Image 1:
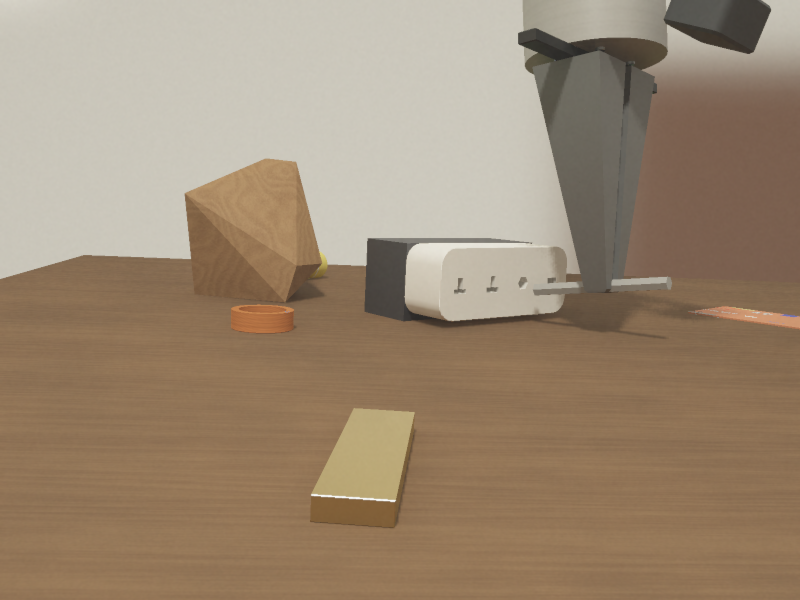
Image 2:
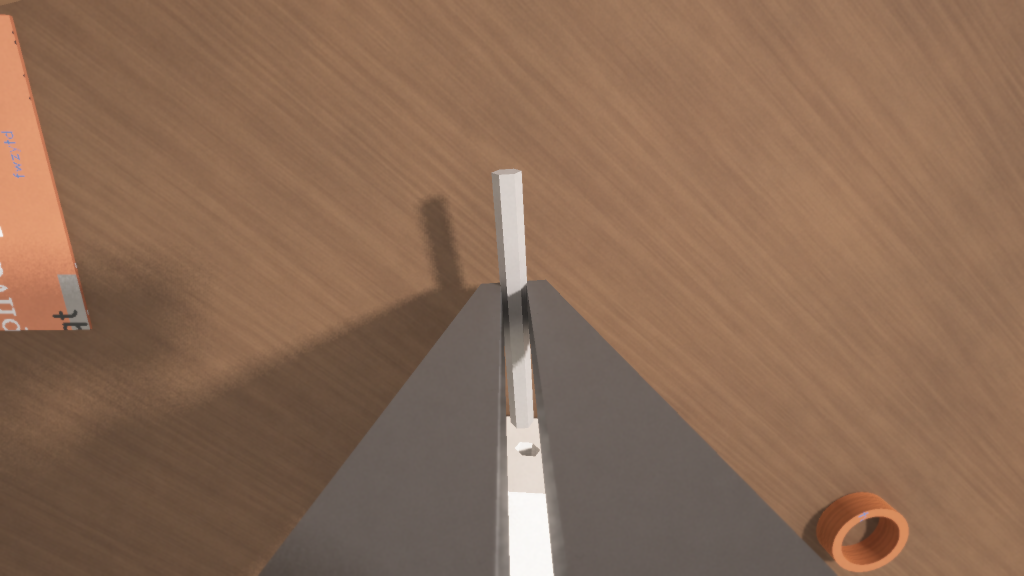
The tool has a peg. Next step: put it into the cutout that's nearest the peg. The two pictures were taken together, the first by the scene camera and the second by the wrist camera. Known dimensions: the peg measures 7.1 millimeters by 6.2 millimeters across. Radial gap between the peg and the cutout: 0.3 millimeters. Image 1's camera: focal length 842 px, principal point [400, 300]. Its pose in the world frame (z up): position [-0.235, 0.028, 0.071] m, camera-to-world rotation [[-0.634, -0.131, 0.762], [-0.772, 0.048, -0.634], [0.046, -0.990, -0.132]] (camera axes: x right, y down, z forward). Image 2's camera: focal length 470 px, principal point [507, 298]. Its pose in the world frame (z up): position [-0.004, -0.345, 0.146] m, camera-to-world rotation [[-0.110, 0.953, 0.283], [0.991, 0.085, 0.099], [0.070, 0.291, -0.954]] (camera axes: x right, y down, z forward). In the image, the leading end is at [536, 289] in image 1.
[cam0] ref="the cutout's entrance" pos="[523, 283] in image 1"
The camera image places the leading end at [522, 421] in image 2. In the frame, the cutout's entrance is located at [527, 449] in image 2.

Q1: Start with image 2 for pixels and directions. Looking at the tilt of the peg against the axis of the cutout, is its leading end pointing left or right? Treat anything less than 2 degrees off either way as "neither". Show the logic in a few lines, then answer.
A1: Leading end at [522, 421]
50 mm back along its center line: [512, 271]
If it were straight, that would be at [546, 263]
The difference has a component of 30.6 px left
At about 3.72 px/mm, that's 30.6 / 3.72 = 8.2 mm
Its tail end leans asin(8.2 / 50) = 9° that way, so its leading end points right
Answer: right
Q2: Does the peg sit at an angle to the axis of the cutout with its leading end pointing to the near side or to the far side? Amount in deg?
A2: far side, 11 degrees
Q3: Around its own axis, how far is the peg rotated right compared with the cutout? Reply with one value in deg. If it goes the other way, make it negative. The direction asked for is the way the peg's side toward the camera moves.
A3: -3
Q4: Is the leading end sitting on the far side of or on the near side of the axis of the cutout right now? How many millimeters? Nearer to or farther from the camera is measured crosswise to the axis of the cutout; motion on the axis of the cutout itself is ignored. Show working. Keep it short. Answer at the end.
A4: Image 2: leading end at [522, 421], cutout at [527, 449]
Image 1: leading end at [536, 289], cutout at [523, 283]
Let g be the gap along the axis, d the offset away from image 2's camera, and s the offset to the right in image 2
s ≈ -2.9 mm
In image 2 it looks 7.7 mm out along the axis: 0.83 g + 0.55 d + 0.01 s = 7.7
In image 1 it looks 2.5 mm across the axis (down is positive): 1.0 d - 0.05 s = 2.5
Solving: g = 7.8 mm, d = 2.4 mm
Answer: far side, 2.4 mm
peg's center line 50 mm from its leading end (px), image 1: [620, 285]
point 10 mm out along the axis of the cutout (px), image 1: [536, 285]
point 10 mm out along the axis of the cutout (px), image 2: [532, 420]
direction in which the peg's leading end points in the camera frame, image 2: [0.06, 0.90, 0.44]
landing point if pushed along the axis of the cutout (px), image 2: [518, 443]
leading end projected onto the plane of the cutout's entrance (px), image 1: [525, 288]
